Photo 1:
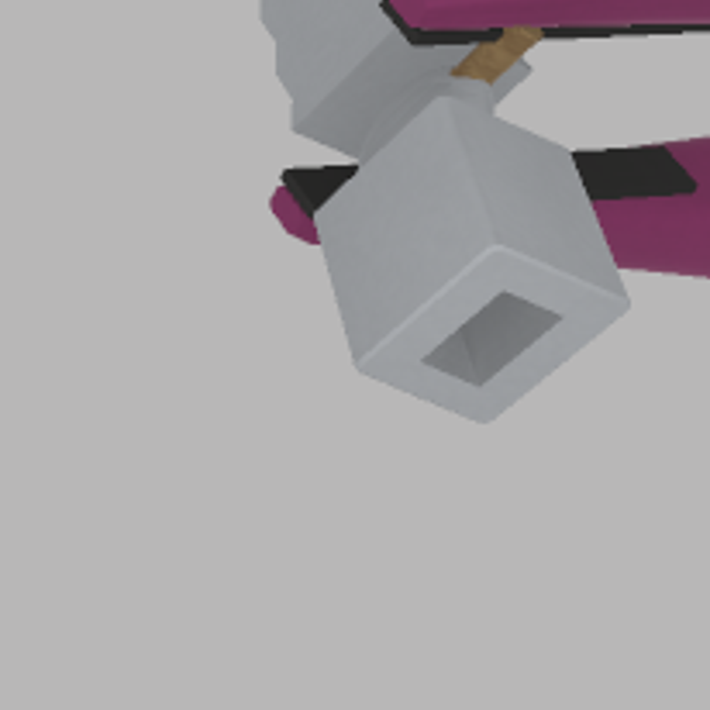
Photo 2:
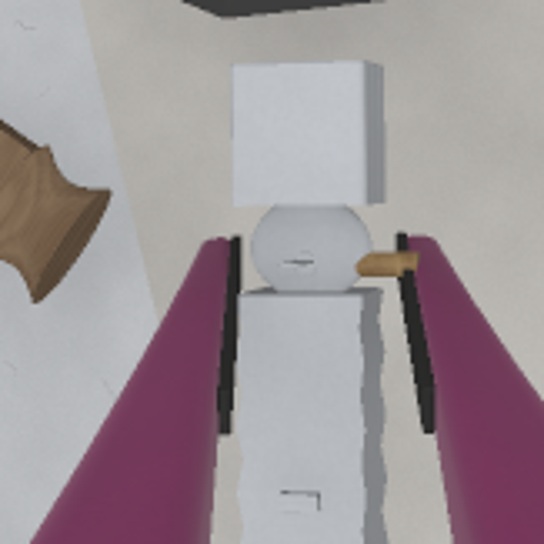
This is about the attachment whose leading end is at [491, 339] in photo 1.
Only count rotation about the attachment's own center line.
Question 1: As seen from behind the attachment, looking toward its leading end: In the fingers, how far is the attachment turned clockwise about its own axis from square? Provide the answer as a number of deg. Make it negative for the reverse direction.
-14.6
